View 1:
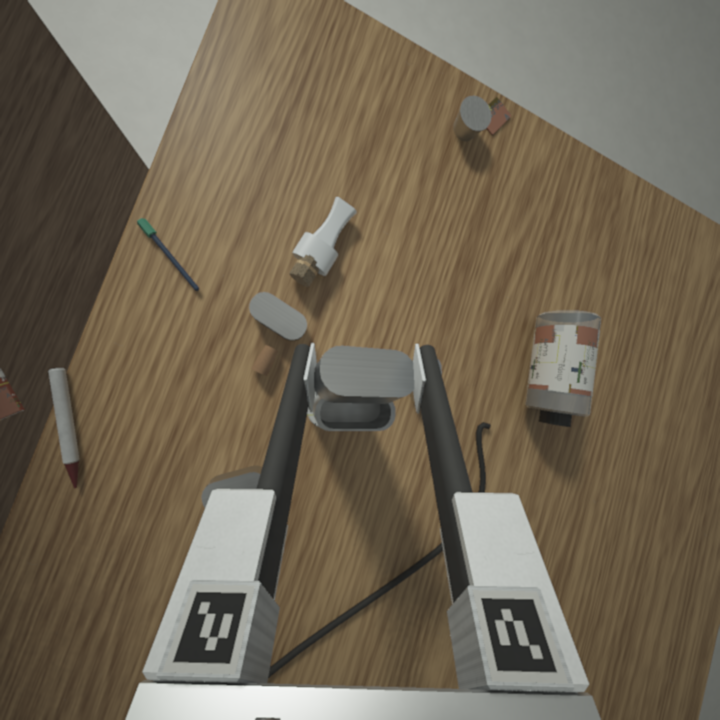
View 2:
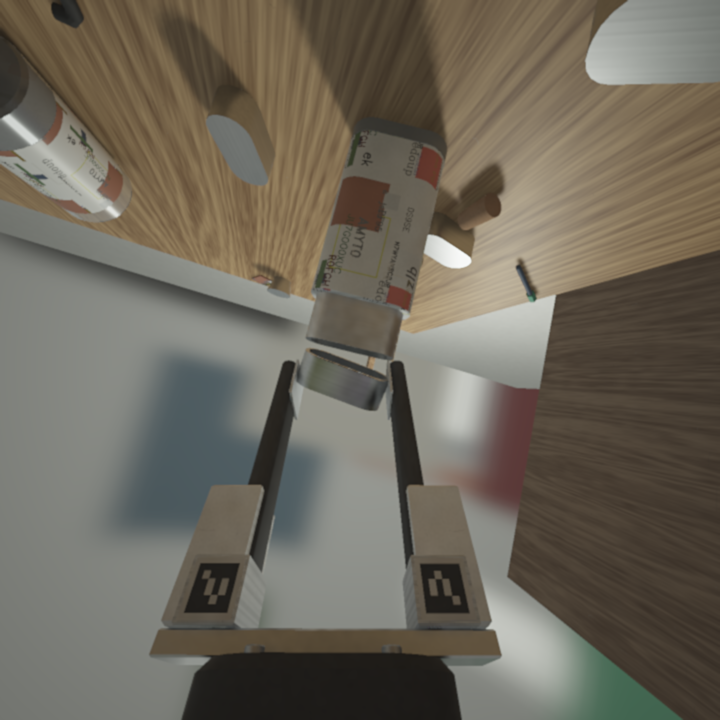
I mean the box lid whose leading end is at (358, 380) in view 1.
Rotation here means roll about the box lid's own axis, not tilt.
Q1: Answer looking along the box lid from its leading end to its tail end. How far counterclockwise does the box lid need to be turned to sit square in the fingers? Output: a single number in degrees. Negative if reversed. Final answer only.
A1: 3
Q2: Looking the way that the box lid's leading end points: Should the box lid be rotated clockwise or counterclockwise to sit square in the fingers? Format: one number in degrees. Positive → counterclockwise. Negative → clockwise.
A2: -3
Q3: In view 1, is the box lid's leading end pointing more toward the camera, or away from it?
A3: Away
